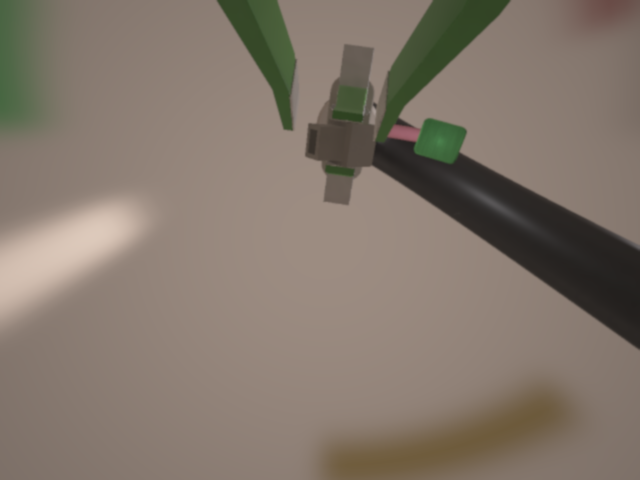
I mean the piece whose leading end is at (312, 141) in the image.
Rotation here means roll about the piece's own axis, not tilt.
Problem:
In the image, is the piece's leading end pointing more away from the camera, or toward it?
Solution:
Toward
